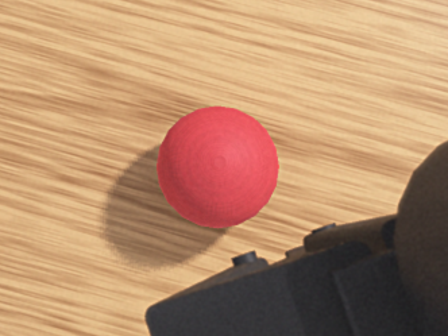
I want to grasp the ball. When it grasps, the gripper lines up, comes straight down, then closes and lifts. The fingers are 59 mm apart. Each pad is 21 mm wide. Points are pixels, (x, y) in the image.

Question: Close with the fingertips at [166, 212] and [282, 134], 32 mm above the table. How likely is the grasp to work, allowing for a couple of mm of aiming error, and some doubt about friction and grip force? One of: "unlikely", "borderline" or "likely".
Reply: borderline
